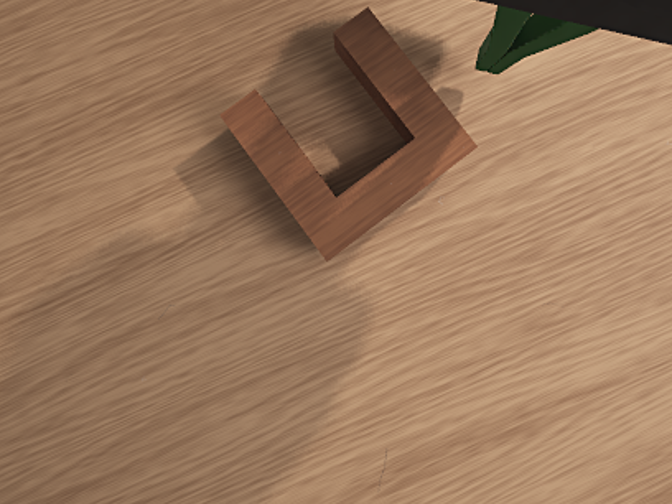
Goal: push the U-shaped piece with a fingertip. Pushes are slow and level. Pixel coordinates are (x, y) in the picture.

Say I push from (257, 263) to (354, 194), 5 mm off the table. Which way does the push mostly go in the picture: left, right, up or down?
right

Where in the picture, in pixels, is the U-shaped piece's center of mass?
(356, 145)

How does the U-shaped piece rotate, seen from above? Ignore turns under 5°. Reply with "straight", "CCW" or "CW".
CCW
